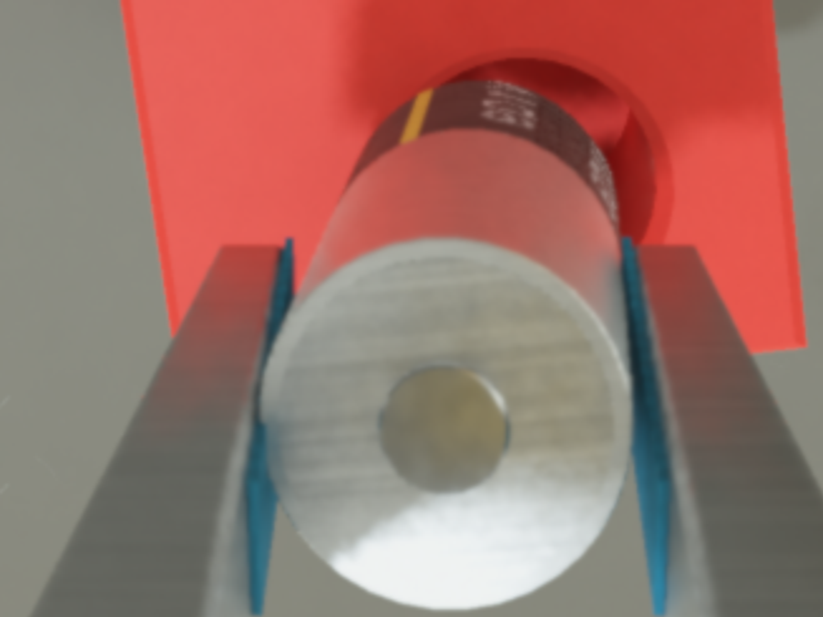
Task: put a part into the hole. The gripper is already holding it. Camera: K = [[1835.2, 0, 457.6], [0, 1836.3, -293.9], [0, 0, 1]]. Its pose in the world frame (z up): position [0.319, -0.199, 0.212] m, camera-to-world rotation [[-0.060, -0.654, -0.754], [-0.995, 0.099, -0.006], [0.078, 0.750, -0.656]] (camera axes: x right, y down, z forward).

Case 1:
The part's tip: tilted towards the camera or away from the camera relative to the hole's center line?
away

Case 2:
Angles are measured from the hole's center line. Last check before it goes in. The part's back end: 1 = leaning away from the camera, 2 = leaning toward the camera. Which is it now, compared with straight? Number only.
2

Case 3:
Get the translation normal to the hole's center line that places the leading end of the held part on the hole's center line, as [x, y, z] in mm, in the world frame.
[-0.6, -5.3, 0.6]

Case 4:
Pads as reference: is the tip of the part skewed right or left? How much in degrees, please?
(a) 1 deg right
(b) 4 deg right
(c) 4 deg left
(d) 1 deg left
b

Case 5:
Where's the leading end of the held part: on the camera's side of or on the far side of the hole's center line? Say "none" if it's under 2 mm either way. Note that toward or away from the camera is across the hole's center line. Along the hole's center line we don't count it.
none

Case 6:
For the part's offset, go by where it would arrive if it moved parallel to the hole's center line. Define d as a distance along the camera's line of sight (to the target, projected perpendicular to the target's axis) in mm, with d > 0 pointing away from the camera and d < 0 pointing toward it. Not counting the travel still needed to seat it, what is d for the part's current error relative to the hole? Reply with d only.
-0.6

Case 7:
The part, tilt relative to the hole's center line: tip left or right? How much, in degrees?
3 deg right

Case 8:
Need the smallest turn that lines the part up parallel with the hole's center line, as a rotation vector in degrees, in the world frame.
[2, -7, -2]

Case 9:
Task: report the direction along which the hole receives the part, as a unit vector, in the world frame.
[-0.65, -0.02, -0.76]

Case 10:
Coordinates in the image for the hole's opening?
(523, 192)

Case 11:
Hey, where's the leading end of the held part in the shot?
(481, 215)

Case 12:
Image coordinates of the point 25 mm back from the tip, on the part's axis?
(469, 285)

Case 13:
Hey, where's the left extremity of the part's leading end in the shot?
(346, 220)

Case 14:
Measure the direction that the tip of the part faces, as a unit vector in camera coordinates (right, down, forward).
[0.07, -0.03, 1.00]

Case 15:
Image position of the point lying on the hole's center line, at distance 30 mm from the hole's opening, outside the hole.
(533, 305)

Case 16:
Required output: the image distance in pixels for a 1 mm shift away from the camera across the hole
7.6

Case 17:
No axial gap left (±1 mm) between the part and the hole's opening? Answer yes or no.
no

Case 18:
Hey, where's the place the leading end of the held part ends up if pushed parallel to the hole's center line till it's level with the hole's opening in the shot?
(480, 190)

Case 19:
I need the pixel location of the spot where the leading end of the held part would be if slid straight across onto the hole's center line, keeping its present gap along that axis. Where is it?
(525, 217)

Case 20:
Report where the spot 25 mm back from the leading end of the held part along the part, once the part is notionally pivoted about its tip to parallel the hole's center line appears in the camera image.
(484, 312)
